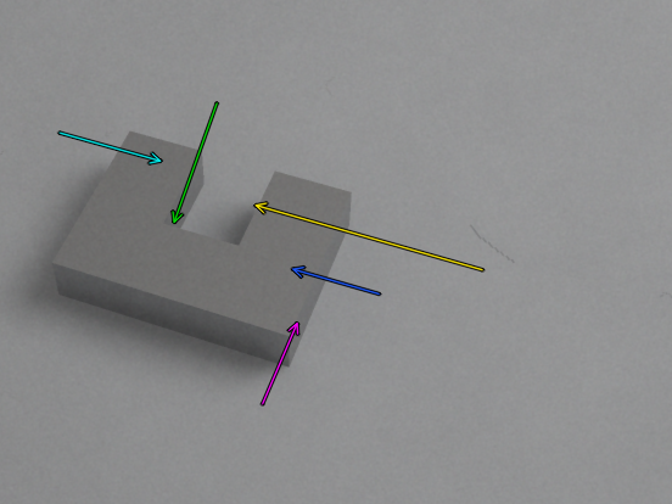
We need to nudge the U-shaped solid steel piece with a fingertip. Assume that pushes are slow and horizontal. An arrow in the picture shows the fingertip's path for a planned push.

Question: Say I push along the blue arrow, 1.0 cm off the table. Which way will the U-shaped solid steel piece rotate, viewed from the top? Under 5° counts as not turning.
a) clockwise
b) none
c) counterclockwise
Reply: b
